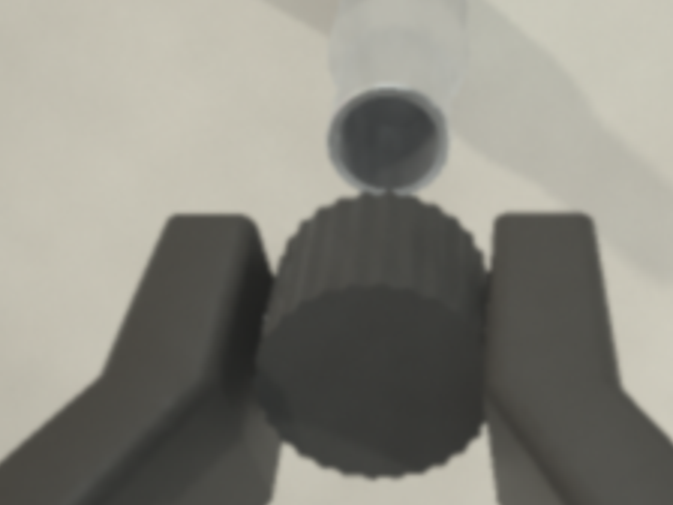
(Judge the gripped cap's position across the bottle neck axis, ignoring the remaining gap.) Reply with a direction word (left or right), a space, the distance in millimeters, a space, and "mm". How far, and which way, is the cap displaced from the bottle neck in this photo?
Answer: right 1 mm
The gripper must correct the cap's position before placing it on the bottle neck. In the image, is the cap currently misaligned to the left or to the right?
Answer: To the right
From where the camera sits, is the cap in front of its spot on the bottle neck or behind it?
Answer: behind
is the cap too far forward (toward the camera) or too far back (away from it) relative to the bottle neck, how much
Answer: too far back, 3 mm
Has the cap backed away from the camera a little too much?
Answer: Yes
